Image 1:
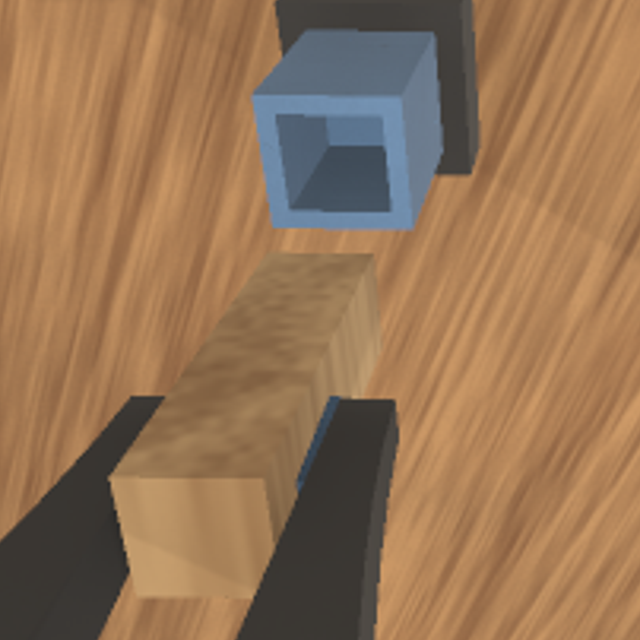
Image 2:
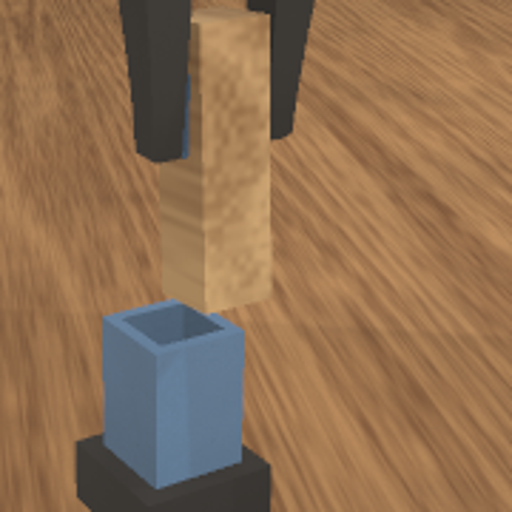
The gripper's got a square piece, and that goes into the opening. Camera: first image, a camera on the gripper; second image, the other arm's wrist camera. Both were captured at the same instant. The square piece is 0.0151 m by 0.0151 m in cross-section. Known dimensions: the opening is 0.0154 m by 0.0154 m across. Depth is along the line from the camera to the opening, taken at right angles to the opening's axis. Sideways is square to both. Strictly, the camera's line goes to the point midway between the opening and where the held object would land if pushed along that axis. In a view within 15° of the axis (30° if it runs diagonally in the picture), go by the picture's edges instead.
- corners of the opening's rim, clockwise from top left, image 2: [121, 318], [183, 302], [224, 329], [160, 346]
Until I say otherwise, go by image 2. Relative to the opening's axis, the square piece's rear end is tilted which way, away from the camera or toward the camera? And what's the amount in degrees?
away, 4°
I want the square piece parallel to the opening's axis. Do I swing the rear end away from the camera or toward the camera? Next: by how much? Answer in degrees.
toward, 4°
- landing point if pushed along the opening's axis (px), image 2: [215, 353]
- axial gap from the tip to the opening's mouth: 12.4 mm
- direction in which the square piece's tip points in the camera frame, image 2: [0.04, 0.95, 0.31]
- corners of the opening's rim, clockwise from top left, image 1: [274, 114], [382, 116], [391, 212], [289, 210]
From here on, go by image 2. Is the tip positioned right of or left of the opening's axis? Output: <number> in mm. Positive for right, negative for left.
8.7
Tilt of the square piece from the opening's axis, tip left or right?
right
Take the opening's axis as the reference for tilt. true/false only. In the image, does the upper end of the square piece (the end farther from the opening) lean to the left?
true
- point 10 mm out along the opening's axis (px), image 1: [318, 193]
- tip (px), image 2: [216, 295]
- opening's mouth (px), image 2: [172, 323]
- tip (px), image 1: [326, 300]
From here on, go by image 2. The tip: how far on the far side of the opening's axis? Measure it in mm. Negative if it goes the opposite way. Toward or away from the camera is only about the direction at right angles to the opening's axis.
-13.4
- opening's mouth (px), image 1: [334, 164]
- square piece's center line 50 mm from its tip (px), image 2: [211, 37]
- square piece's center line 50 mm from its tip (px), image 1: [211, 514]
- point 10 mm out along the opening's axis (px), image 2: [172, 279]
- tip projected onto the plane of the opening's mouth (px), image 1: [345, 259]
